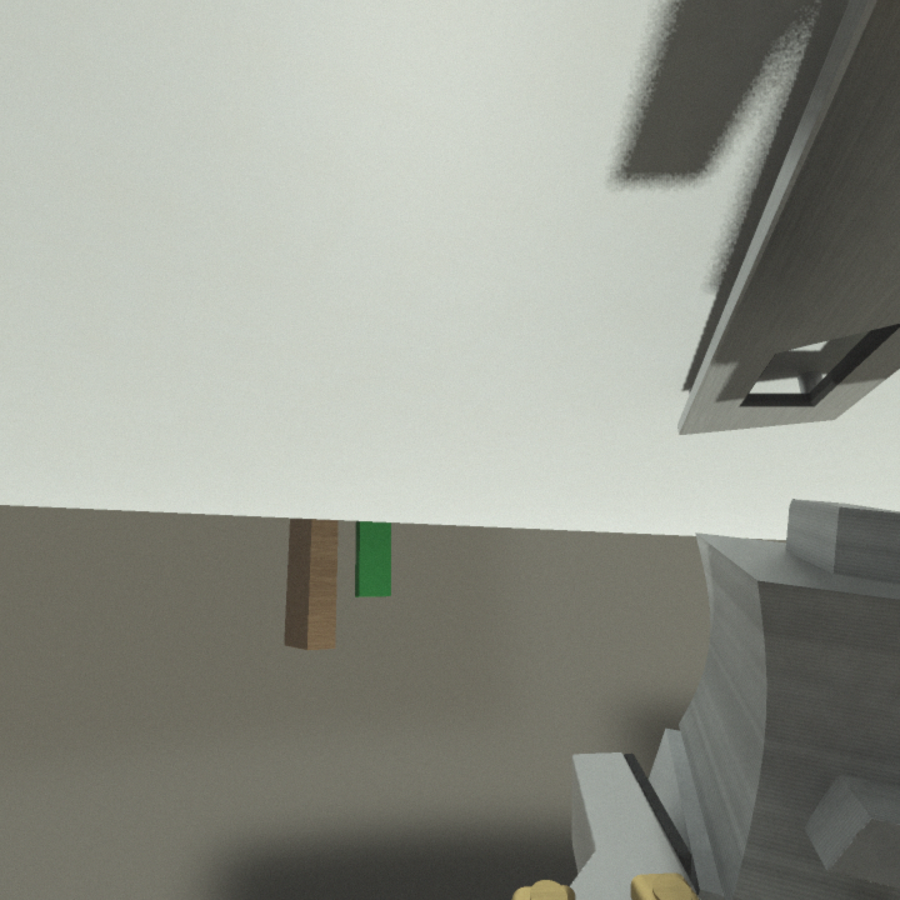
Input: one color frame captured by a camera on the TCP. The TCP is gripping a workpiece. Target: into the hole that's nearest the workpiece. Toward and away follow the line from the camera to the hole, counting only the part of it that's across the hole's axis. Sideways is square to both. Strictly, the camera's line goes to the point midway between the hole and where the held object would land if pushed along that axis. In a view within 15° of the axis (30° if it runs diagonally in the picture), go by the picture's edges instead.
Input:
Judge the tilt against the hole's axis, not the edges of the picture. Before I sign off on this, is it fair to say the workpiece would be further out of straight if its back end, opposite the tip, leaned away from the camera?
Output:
Yes
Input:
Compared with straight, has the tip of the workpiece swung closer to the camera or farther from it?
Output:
closer
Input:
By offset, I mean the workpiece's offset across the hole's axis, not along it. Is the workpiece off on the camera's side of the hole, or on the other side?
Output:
the camera's side
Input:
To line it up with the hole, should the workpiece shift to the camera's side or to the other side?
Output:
the other side
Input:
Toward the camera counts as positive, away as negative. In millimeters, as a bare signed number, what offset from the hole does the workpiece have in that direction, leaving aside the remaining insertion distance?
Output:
3.9
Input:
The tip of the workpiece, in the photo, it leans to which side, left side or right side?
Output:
right
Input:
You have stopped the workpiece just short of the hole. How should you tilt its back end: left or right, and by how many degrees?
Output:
Right, 14°
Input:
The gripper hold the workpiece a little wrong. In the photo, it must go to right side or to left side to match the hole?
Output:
Left side
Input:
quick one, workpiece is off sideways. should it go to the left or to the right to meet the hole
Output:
to the left
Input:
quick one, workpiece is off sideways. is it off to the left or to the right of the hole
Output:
to the right
